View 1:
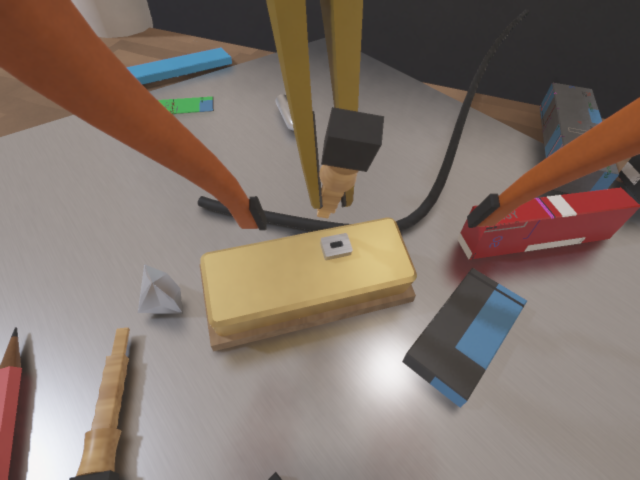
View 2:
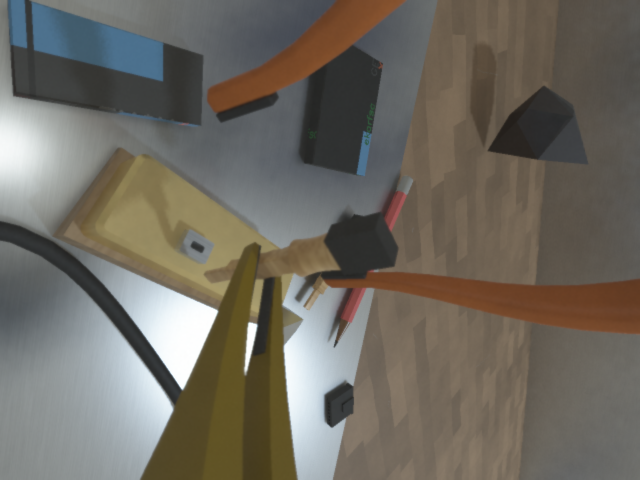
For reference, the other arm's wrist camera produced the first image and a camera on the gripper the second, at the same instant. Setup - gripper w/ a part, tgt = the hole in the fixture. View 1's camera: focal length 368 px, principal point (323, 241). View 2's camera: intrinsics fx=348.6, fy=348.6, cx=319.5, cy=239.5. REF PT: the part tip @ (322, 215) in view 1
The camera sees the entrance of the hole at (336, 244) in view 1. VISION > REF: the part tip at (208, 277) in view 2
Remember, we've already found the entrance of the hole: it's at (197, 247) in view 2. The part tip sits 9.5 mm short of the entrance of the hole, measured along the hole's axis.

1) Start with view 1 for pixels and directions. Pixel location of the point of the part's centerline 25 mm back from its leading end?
(330, 194)
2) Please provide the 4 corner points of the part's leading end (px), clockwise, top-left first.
(317, 212), (329, 213), (328, 218), (316, 217)
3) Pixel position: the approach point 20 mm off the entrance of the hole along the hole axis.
(343, 221)
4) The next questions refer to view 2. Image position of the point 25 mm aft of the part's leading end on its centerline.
(258, 266)
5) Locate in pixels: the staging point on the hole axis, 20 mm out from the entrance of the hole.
(227, 246)
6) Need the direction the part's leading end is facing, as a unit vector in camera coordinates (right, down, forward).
[-0.83, 0.20, 0.52]
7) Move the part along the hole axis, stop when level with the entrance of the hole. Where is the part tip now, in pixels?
(195, 276)
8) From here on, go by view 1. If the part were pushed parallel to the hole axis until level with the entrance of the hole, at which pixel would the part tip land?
(320, 226)
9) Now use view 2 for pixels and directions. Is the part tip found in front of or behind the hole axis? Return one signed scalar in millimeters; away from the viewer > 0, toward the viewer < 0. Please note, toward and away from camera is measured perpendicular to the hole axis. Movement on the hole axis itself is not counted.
-0.2
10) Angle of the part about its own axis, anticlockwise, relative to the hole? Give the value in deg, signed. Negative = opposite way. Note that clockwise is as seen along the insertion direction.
-21
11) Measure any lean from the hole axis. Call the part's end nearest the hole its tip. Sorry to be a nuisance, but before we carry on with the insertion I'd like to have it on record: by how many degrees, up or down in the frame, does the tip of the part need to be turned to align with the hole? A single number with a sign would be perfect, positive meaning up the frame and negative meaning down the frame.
+11°
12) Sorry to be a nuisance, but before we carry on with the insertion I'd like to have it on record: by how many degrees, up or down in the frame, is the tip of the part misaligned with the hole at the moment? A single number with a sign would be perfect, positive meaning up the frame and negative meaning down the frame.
-11°
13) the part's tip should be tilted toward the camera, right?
no
